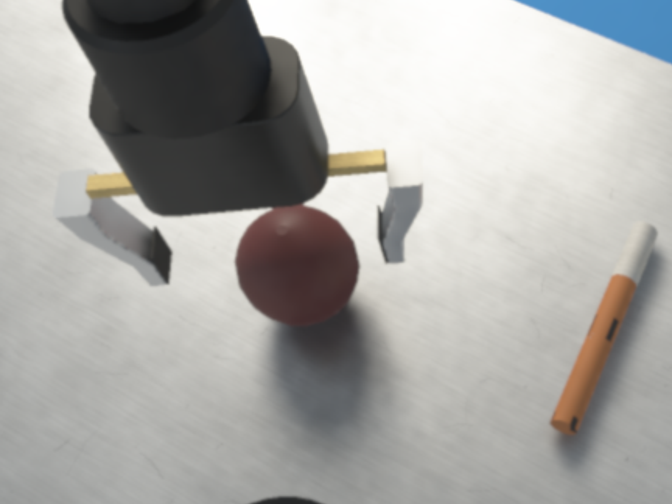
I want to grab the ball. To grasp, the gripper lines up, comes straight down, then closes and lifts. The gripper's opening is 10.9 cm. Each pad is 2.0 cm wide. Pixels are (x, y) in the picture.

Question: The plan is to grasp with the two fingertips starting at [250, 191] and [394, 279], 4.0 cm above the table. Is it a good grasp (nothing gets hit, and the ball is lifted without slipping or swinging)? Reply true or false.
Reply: true
